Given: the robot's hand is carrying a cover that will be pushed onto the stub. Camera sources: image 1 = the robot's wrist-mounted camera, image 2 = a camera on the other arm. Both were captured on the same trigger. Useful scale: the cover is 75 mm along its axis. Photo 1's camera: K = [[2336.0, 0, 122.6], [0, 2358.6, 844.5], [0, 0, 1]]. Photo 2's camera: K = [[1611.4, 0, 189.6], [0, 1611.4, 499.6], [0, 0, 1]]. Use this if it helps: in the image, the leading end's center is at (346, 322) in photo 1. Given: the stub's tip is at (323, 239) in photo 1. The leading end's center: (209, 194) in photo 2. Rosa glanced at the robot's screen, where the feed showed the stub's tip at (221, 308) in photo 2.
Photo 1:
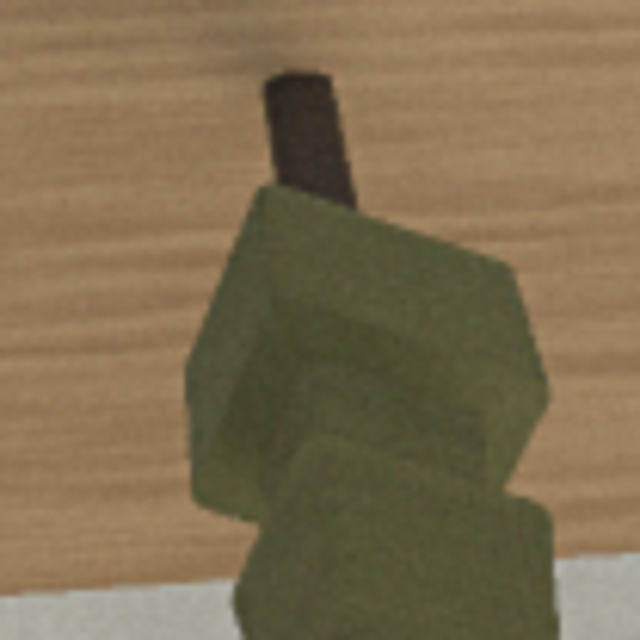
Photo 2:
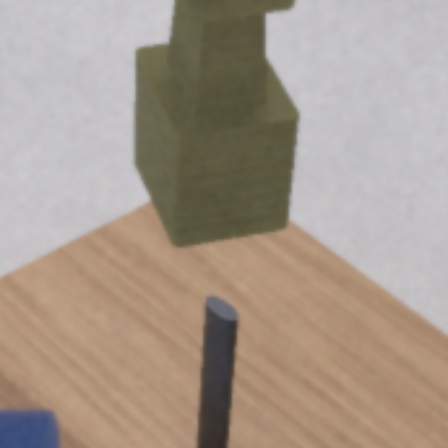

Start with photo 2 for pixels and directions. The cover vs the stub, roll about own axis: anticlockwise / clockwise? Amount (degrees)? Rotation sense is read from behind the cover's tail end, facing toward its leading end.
23.7° clockwise
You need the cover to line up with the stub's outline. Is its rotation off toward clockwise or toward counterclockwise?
It's off toward clockwise.
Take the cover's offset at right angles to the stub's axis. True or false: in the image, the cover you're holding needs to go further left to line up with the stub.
False
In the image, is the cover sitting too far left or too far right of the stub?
Left
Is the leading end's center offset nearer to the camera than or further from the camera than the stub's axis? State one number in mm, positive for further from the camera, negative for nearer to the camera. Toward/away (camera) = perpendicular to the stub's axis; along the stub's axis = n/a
-2.3
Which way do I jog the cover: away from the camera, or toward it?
away
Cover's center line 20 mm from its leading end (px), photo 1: (374, 479)
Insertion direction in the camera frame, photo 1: [-0.01, -0.62, 0.78]
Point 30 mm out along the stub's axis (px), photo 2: (235, 117)
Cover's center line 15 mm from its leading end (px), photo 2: (215, 90)
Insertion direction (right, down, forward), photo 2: [-0.04, 0.66, 0.75]
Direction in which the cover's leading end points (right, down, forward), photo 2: [-0.04, 0.66, 0.75]
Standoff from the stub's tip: 20.3 mm
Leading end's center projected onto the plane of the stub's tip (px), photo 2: (202, 318)
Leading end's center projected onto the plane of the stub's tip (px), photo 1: (323, 193)
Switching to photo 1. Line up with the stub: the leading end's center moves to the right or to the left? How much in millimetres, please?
0.6 mm left
